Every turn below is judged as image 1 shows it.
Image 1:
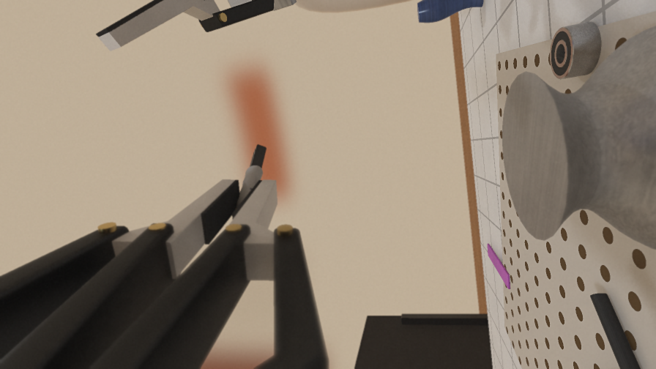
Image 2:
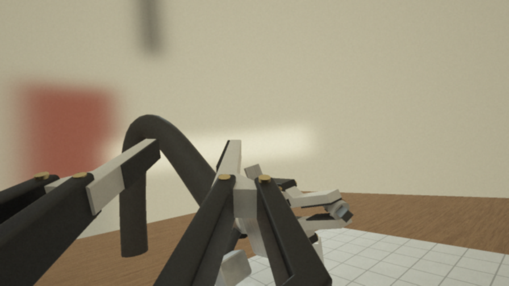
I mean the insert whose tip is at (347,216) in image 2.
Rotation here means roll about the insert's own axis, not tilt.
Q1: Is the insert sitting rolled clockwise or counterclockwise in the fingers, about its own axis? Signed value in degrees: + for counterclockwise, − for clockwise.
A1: -27

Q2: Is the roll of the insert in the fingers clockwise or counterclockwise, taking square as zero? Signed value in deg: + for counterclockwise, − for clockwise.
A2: -27

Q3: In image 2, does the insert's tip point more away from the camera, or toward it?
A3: toward
